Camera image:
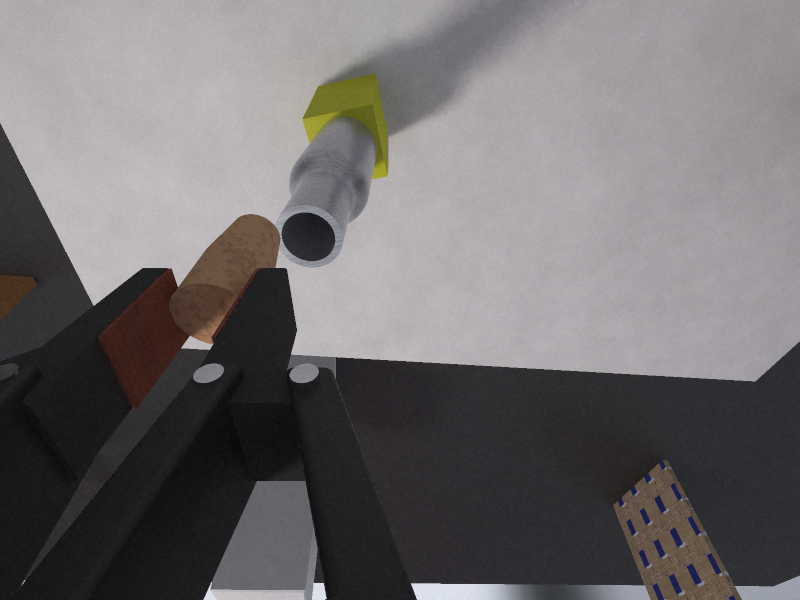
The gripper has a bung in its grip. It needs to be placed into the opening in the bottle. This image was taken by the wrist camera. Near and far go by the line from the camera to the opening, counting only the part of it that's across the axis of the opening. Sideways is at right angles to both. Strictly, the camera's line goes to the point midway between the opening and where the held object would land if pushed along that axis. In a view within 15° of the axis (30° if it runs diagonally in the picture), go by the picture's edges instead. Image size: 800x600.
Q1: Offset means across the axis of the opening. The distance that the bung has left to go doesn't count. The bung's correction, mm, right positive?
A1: 15.6 mm
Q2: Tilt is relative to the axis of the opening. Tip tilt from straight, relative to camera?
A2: 5° toward the camera.
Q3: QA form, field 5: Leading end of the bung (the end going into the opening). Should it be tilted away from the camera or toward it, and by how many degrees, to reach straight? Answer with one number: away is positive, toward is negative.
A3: 5°
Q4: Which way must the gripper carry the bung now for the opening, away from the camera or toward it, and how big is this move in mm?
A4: Away from the camera, 3.2 mm.
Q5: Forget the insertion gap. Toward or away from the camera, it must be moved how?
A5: Away from the camera
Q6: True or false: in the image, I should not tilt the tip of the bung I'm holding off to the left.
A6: True
